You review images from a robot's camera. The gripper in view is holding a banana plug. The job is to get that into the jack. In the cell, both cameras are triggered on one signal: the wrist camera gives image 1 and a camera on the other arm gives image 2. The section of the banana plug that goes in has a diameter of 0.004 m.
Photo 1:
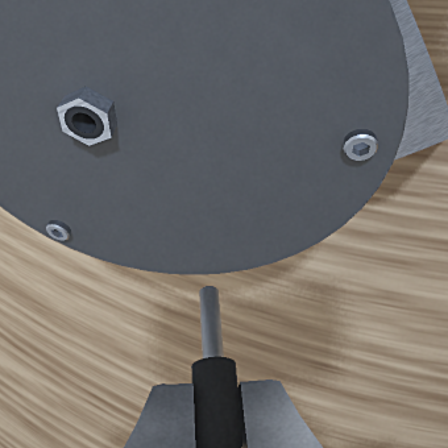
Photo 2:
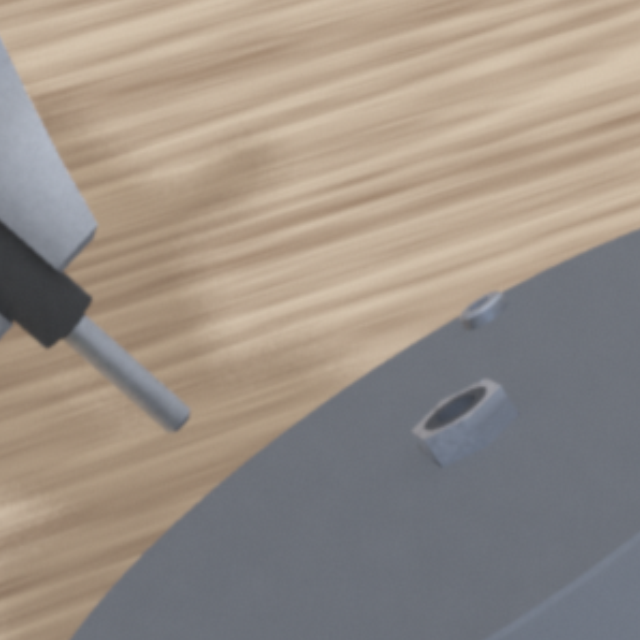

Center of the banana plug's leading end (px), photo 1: [208, 289]
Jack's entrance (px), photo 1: [83, 122]
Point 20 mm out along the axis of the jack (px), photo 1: [37, 204]
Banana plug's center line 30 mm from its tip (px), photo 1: [216, 423]
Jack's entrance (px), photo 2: [455, 408]
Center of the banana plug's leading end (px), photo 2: [182, 423]
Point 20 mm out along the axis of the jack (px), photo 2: [350, 247]
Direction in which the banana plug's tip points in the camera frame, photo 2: [0.70, 0.64, 0.31]
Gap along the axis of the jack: 0.77 cm
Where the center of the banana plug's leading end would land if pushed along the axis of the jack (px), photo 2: [218, 475]
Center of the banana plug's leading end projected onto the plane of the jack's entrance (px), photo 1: [214, 259]
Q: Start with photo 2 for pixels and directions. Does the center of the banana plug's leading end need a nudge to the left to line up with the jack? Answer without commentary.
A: No
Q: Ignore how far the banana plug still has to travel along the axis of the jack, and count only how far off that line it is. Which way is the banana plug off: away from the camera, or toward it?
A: away
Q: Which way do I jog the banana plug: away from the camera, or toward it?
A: toward
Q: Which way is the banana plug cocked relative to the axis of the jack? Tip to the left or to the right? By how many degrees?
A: Right, 13°
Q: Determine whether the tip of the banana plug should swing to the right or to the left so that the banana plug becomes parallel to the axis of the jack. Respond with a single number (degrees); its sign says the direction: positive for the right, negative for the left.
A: -13
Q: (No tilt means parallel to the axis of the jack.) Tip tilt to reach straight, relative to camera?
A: 3° toward the camera.
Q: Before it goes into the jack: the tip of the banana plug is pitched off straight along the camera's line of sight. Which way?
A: Away from the lens
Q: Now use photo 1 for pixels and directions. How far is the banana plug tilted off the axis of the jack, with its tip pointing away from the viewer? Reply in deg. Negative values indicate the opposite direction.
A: 6
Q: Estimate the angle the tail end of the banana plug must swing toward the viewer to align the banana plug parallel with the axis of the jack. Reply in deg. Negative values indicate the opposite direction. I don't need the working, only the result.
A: -6
